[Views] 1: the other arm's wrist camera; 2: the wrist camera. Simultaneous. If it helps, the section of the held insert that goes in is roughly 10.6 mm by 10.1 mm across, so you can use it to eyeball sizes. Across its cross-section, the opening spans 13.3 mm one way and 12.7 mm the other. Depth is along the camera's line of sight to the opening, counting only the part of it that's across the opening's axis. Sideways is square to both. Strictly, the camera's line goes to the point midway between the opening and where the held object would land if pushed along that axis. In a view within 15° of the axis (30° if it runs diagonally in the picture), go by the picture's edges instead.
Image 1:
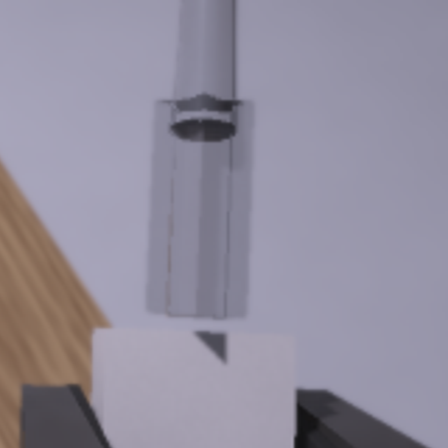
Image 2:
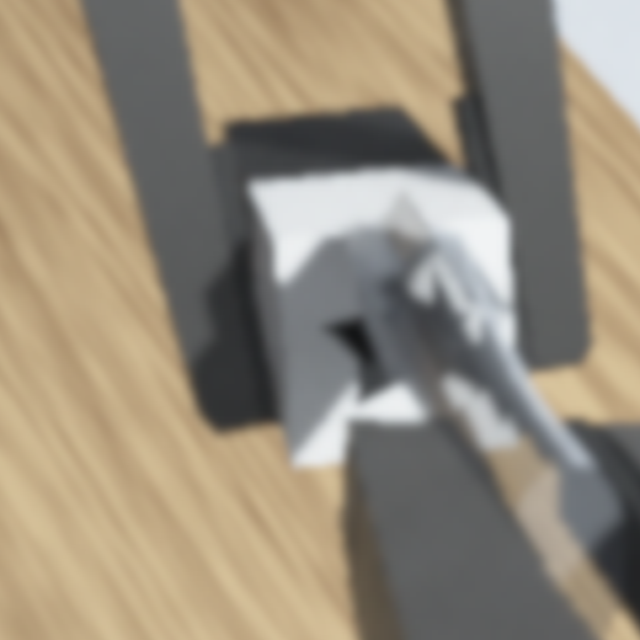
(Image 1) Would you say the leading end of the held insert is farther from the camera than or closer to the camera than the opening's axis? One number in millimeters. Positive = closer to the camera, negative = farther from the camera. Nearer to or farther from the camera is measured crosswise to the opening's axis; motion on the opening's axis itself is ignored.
9.0
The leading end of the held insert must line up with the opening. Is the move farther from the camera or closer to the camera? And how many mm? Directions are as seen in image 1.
9.0 mm farther
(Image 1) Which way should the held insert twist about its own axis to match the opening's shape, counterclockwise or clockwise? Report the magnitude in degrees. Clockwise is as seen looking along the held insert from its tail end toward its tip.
8° counterclockwise
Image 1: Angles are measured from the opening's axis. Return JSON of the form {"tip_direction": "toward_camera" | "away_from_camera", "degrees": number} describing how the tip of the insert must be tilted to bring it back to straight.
{"tip_direction": "away_from_camera", "degrees": 2}
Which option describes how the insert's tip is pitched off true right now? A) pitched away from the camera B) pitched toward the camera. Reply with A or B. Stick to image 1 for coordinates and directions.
B
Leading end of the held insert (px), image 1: (195, 316)
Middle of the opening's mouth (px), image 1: (186, 331)
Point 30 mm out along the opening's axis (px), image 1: (190, 76)
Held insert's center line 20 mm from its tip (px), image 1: (202, 136)
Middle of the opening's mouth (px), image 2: (398, 342)
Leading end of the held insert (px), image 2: (397, 246)
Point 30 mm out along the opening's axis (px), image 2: (463, 456)
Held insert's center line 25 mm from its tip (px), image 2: (443, 338)
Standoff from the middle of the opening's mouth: 1.6 mm
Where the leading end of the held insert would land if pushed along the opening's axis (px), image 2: (394, 242)
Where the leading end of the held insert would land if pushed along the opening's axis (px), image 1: (195, 331)
